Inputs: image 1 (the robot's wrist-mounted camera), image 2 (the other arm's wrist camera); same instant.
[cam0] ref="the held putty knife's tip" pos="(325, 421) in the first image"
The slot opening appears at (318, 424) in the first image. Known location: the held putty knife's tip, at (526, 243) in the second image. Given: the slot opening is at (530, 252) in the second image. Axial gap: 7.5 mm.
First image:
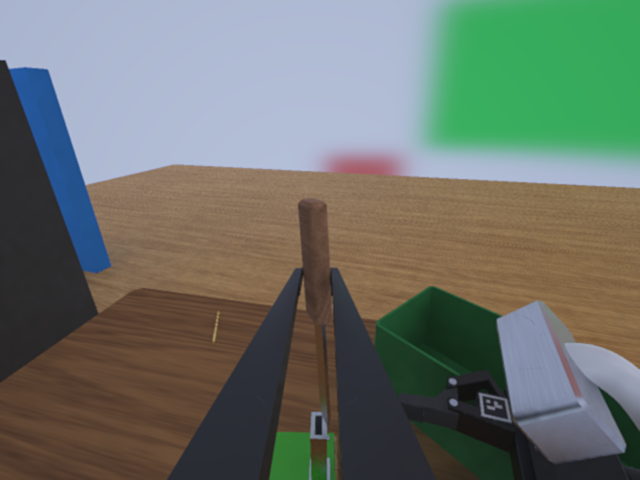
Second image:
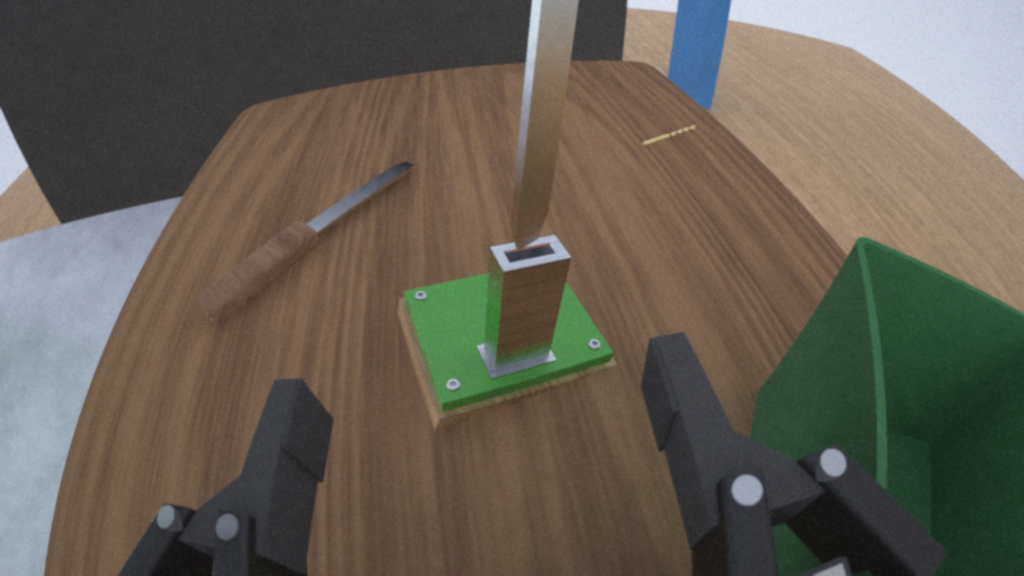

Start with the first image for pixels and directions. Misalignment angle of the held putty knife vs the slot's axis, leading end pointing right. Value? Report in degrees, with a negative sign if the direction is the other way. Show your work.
Leading end at (325, 421)
50 mm back along its center line: (321, 355)
If it were straight, that would be at (325, 356)
The difference has a component of 3.7 px left
At about 1.68 px/mm, that's 3.7 / 1.68 = 2.2 mm
Its tail end leans asin(2.2 / 50) = 3° that way, so its leading end points right
Answer: +3
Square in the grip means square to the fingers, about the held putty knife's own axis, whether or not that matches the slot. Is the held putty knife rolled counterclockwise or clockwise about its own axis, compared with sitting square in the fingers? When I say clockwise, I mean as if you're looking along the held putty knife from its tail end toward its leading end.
counterclockwise
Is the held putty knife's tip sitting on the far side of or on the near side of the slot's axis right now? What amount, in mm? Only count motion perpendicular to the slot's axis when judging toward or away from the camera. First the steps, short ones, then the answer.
The first image: leading end at (325, 421), slot at (318, 424)
The second image: leading end at (526, 243), slot at (530, 252)
Let g be the gap along the axis, d the offset away from the first image's camera, and s the offset to the right in the first image
s ≈ 4.7 mm
In the first image it looks 1.8 mm out along the axis: 0.66 g + 0.75 d - 0.01 s = 1.8
In the second image it looks -1.3 mm across the axis (right is positive): 0.87 d + 0.5 s = -1.3
Solving: g = 7.6 mm, d = -4.2 mm
Answer: near side, 4.2 mm
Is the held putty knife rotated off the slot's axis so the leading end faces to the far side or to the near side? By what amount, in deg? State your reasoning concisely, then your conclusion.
If it were straight, the held putty knife would be seen about 42° from end-on
It's seen about 43° from end-on
Its tail end leans 43 - 42 = 1° to the far side, so its leading end points to the near side
Answer: near side, 1 degree
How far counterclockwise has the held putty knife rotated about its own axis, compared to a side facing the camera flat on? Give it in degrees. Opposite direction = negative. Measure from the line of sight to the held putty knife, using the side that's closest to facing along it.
+21
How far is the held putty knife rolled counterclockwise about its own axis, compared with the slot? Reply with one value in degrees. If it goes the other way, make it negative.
+24
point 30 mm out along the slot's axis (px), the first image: (318, 388)
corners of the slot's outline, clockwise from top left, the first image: (315, 415), (322, 415), (321, 434), (315, 434)
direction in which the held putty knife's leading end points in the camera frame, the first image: [0.06, 0.96, 0.28]
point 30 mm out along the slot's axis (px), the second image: (544, 155)
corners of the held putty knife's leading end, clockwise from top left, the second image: (515, 248), (534, 237), (537, 239), (518, 250)
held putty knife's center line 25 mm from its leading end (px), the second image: (537, 155)
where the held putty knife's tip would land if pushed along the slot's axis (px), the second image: (524, 265)
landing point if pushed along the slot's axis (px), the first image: (325, 430)
